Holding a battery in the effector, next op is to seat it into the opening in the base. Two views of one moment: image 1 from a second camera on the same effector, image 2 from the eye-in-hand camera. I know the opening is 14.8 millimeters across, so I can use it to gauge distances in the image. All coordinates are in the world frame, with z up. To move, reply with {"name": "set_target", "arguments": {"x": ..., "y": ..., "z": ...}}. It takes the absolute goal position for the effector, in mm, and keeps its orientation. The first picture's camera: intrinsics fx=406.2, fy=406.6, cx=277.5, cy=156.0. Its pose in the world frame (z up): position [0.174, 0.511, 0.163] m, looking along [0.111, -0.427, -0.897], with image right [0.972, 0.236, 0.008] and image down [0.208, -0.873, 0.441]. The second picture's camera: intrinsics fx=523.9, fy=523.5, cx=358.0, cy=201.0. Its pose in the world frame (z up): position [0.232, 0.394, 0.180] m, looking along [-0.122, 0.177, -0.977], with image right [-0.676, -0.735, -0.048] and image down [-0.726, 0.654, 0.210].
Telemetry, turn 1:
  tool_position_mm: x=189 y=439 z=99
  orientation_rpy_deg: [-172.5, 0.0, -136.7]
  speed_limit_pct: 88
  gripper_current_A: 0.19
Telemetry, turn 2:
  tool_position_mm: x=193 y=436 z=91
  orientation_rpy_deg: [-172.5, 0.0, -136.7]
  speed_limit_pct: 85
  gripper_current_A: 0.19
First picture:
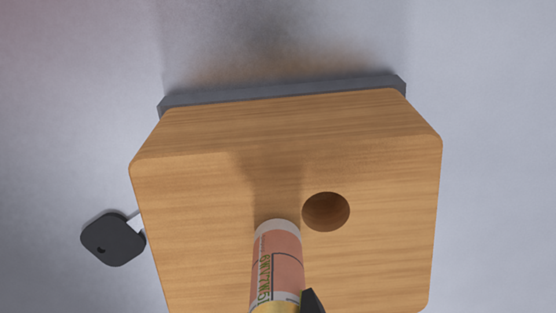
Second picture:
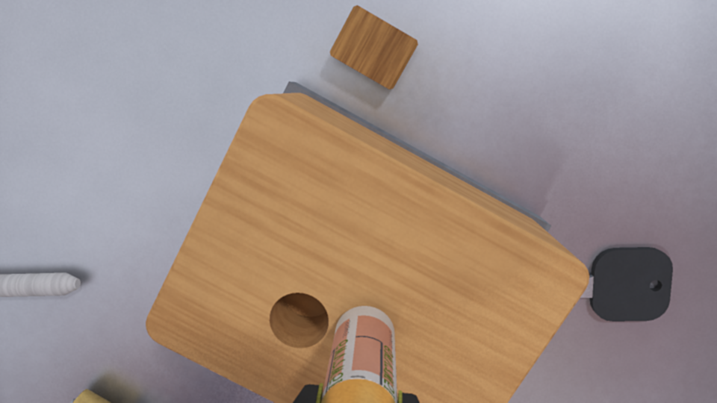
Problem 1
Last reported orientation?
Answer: [-172.5, 0.0, -136.7]
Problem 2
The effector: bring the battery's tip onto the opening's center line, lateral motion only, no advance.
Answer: {"name": "set_target", "arguments": {"x": 205, "y": 447, "z": 91}}
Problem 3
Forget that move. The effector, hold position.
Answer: {"name": "set_target", "arguments": {"x": 193, "y": 436, "z": 91}}
